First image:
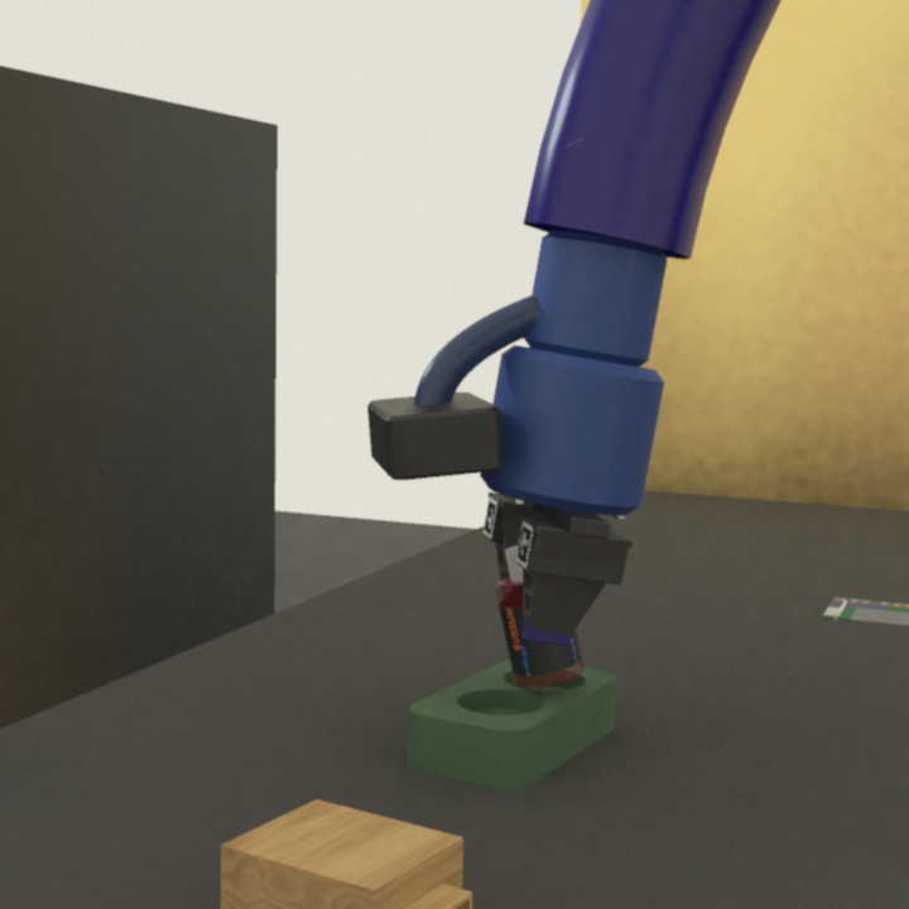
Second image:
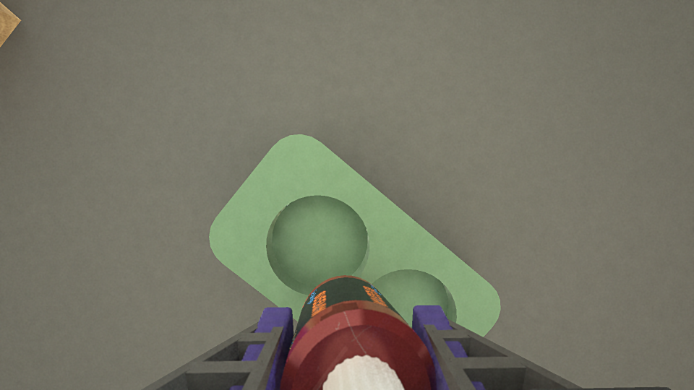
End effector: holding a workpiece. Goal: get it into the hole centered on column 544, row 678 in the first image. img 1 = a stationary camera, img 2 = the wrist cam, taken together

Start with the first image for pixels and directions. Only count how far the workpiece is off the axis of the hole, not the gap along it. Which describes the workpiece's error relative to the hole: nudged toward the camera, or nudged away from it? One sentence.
It's nudged toward the camera.
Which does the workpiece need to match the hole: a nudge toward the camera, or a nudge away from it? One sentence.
It needs a nudge away from the camera.
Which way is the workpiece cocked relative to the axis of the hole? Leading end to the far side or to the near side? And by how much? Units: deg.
near side, 1°
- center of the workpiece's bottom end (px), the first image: x=550, y=679
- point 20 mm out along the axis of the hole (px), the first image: x=545, y=630
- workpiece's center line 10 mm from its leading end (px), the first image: x=545, y=655
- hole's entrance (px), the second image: x=406, y=317
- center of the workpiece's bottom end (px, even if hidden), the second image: x=344, y=319
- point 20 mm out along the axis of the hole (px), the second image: x=424, y=359
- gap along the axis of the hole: 6 mm
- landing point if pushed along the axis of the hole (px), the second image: x=344, y=310
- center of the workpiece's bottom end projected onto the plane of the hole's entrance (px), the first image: x=550, y=693
